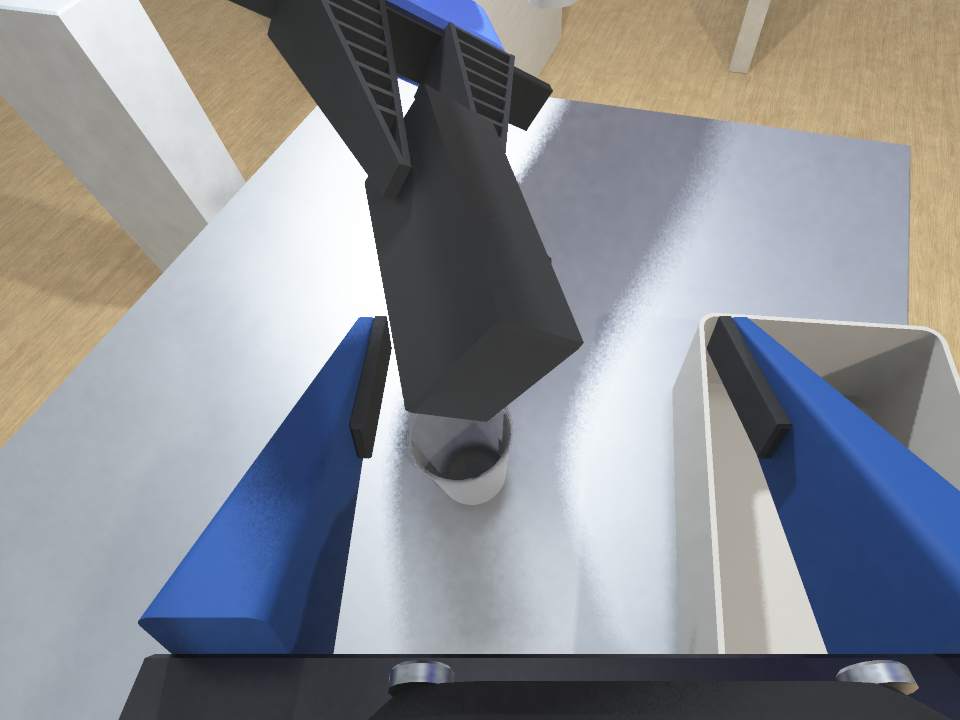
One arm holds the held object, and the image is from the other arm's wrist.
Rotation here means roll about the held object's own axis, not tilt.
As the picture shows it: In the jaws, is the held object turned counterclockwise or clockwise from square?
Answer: clockwise
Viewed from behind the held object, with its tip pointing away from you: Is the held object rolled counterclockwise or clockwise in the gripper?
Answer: counterclockwise
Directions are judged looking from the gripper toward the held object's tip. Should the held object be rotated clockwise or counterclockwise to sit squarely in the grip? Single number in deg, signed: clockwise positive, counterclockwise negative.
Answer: 6
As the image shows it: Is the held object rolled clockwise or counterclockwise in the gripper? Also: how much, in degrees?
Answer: 6° clockwise
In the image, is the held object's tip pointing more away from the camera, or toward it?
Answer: toward
